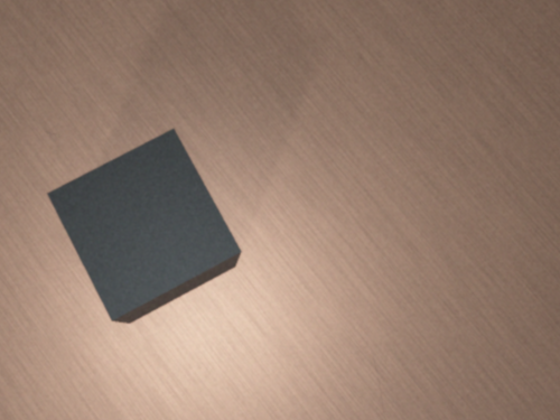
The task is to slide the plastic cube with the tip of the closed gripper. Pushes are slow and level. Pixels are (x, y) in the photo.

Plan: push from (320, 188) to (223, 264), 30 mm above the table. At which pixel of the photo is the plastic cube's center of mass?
(150, 233)

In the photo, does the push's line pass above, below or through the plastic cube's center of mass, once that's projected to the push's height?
Below it

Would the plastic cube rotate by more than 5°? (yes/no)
yes
